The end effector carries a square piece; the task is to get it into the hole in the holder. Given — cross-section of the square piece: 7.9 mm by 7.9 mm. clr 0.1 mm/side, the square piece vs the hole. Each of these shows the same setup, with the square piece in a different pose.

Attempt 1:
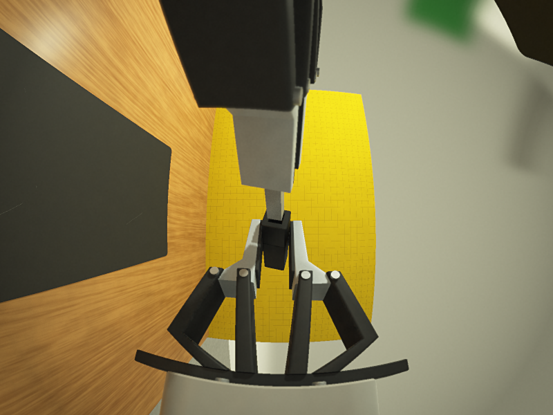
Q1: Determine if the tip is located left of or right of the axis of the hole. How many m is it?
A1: left, 0.0002 m
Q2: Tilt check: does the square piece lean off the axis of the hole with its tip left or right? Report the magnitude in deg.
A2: right, 2°
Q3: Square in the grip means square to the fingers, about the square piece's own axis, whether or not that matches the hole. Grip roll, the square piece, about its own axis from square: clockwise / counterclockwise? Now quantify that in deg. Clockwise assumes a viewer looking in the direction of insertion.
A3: counterclockwise, 3°
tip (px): [275, 213]

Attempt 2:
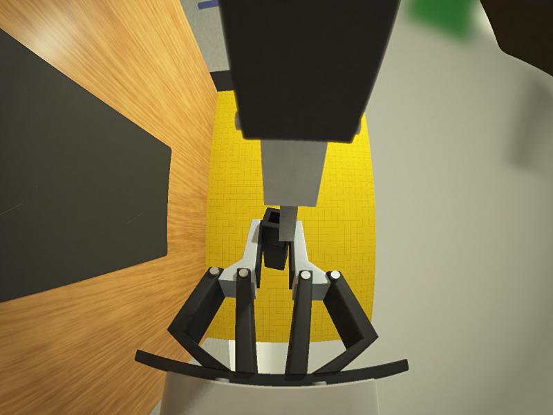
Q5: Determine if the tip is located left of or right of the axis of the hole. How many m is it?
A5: right, 0.0061 m
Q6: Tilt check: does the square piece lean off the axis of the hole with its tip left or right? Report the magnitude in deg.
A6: 0°
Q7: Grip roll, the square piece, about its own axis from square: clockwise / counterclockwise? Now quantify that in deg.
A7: 0°
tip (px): [286, 235]

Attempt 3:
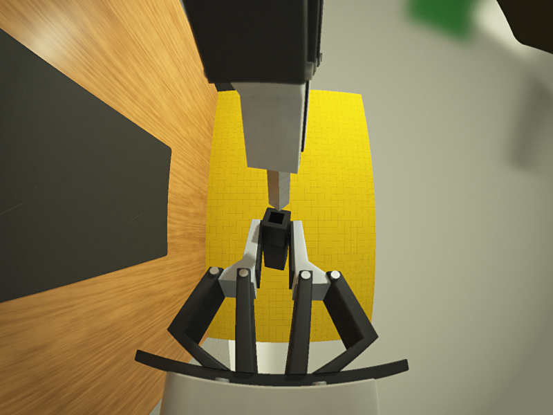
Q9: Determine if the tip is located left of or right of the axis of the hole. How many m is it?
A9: right, 0.0015 m
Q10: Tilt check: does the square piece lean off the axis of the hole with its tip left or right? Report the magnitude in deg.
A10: right, 1°
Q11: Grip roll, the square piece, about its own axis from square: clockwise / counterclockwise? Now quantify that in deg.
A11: clockwise, 31°
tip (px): [278, 203]

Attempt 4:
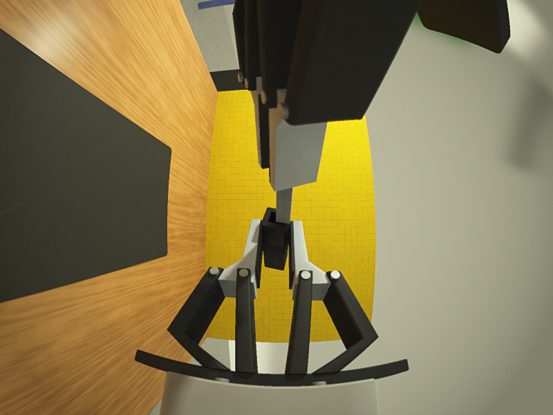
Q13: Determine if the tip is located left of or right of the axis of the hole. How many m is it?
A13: right, 0.0044 m
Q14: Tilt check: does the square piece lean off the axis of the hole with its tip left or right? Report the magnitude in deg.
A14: left, 1°
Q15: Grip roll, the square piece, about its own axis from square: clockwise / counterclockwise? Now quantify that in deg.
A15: clockwise, 30°
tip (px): [283, 217]

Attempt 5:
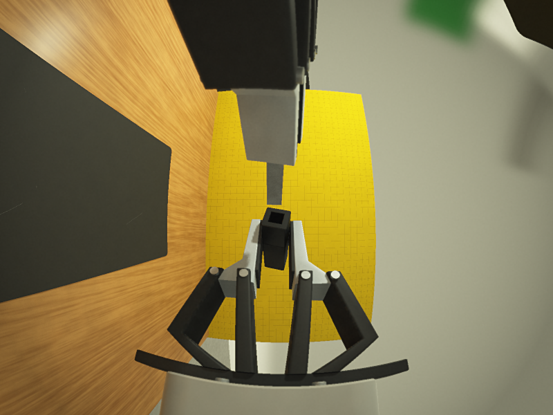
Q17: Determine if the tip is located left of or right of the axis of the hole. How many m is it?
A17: left, 0.0010 m
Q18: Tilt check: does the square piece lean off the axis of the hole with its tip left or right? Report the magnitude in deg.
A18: left, 1°
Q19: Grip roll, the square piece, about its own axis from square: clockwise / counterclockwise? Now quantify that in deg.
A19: counterclockwise, 12°
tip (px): [274, 200]

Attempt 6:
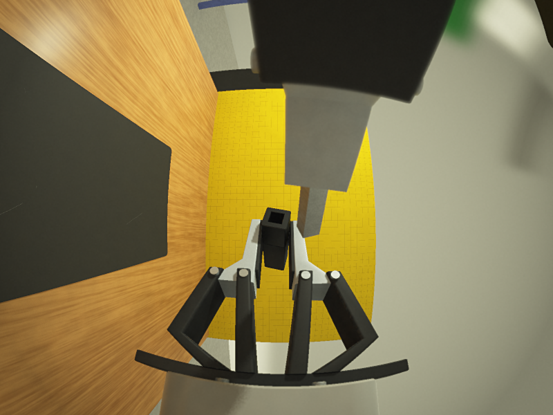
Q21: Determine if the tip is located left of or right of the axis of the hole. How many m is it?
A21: right, 0.0165 m
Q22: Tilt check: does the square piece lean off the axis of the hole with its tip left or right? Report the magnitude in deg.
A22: 0°
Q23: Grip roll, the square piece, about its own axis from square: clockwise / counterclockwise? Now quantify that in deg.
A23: counterclockwise, 27°
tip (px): [307, 230]

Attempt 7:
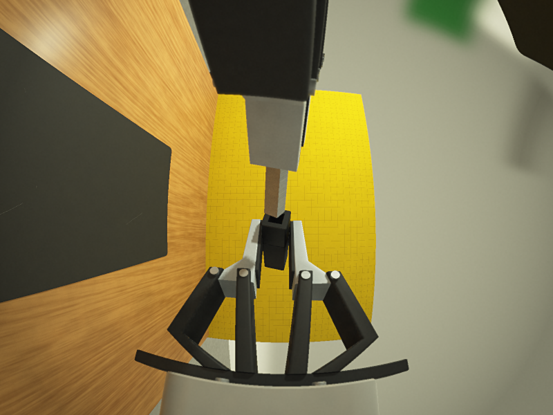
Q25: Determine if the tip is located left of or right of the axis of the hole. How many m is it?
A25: left, 0.0010 m
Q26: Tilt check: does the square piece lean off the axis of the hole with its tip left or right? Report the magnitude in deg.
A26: left, 3°
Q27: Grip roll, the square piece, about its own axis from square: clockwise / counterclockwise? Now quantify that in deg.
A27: clockwise, 19°
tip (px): [274, 212]
